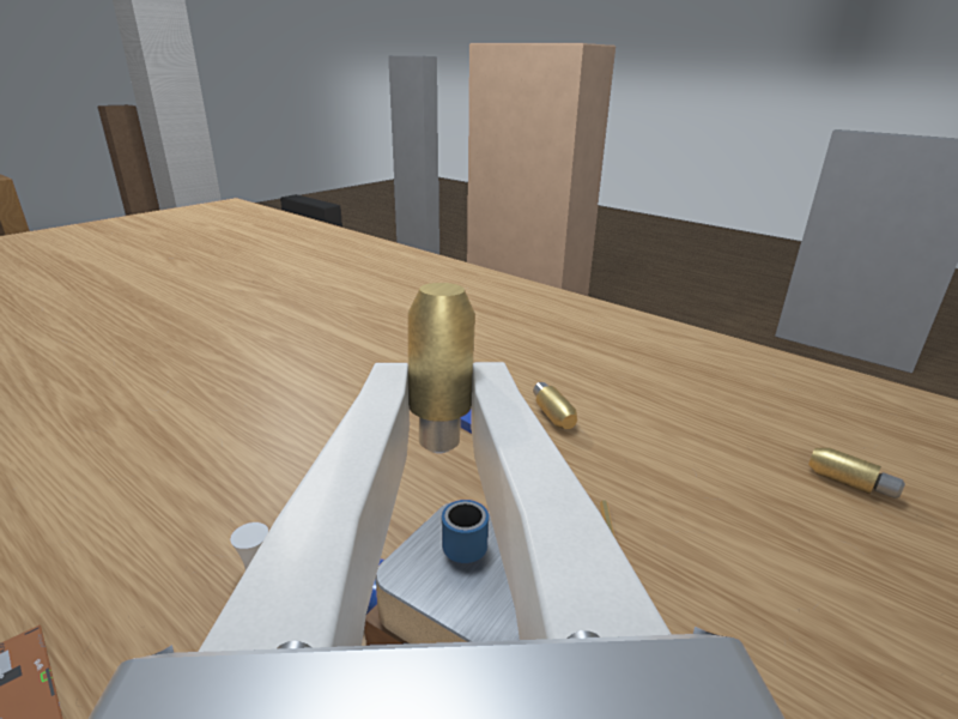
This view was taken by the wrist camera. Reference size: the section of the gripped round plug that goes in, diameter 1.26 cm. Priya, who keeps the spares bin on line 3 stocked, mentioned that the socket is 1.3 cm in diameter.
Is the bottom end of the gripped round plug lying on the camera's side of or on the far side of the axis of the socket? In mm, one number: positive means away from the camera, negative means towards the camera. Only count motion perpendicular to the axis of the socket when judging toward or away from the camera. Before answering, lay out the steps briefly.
Tip at (439, 445), socket at (465, 515)
Gap along the axis ≈ 44.8 mm
Pushed straight in, it lands at (440, 552)
Its miss has a component of 36.7 px towards the camera
Scale that way ≈ 2.03 px/mm
Offset = 36.7 / 2.03 = 18.1 mm
Answer: -18.1

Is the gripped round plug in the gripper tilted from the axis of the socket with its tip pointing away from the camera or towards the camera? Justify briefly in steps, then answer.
If it were straight, the gripped round plug would be seen about 54° from end-on
It's seen about 58° from end-on
Its top leans 58 - 54 = 4° away from the camera, so its tip points towards the camera
Answer: towards

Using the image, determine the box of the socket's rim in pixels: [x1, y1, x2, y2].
[447, 503, 482, 527]

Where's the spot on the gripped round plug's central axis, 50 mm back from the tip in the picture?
(442, 289)

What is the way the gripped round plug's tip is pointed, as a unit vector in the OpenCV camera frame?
[-0.04, 0.91, 0.41]

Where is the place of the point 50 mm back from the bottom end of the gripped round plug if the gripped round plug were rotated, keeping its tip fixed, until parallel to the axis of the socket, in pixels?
(437, 292)

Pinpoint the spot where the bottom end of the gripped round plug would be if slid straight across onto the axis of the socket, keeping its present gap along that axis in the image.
(466, 413)
